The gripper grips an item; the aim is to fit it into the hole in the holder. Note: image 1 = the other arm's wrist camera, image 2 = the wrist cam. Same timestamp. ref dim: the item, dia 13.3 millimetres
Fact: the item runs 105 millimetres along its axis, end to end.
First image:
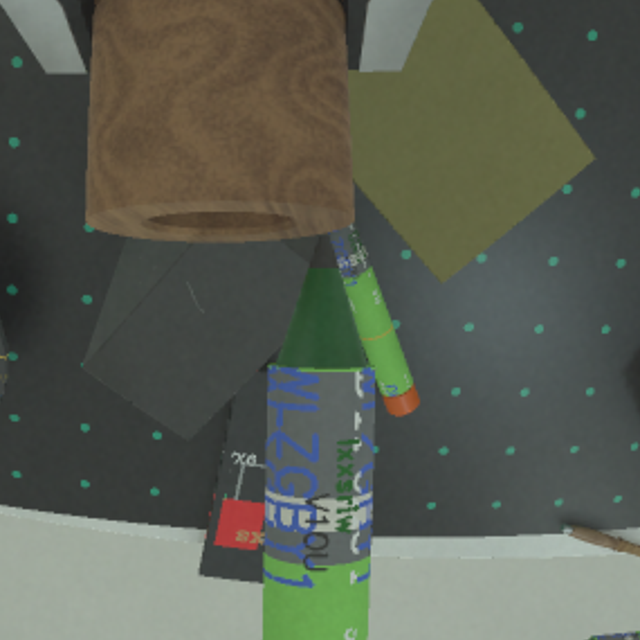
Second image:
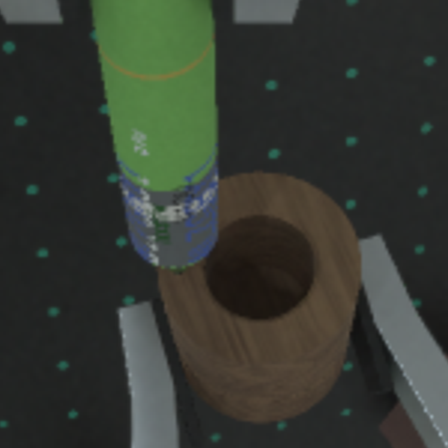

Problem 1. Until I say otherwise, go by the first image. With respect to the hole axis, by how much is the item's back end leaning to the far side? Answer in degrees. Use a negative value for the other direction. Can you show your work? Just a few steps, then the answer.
Leading end at [324, 236]
50 mm back along its center line: [315, 620]
If it were straight, that would be at [336, 627]
The difference has a component of 7.1 px to the far side
At about 2.23 px/mm, that's 7.1 / 2.23 = 3.2 mm
Its back end leans asin(3.2 / 50) = 4° that way, so its leading end points to the near side
So: 4

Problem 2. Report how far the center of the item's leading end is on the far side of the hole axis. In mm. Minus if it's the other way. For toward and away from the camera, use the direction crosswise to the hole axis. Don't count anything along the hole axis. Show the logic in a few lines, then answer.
The first image: leading end at [324, 236], hole at [220, 224]
The second image: leading end at [178, 271], hole at [259, 264]
Let g be the gap along the axis, d the offset away from the first image's camera, and s the offset to the right in the first image
s ≈ 13.0 mm
In the first image it looks 1.7 mm out along the axis: 0.99 g + 0.15 d - 0.01 s = 1.7
In the second image it looks -0.7 mm out along the axis: 0.34 g + 0.91 d - 0.24 s = -0.7
Solving: g = 1.5 mm, d = 2.1 mm
So: 2.1

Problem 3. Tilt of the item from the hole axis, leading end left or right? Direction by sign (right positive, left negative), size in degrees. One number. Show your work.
Leading end at [324, 236]
50 mm back along its center line: [315, 620]
If it were straight, that would be at [336, 627]
The difference has a component of 19.8 px left
At about 8.06 px/mm, that's 19.8 / 8.06 = 2.5 mm
Its back end leans asin(2.5 / 50) = 3° that way, so its leading end points right
So: 3

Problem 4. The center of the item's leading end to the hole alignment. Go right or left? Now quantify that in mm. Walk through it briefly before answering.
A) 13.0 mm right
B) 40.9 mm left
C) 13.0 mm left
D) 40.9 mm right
Leading end at [324, 236], hole at [220, 224]
Gap along the axis ≈ 1.5 mm
Pushed straight in, it lands at [324, 224]
Its miss has a component of 104.0 px right
Scale that way ≈ 8.02 px/mm
Offset = 104.0 / 8.02 = 13.0 mm
So: C
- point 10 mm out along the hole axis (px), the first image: [221, 305]
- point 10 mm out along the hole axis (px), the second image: [258, 242]
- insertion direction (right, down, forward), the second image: [0.04, 0.55, 0.83]
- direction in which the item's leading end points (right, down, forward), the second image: [0.01, 0.61, 0.79]
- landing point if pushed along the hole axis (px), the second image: [179, 274]

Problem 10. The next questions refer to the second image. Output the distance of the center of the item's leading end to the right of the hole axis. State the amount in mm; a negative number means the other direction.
-13.1

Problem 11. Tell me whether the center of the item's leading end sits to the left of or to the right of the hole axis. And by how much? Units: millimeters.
left, 13.1 mm
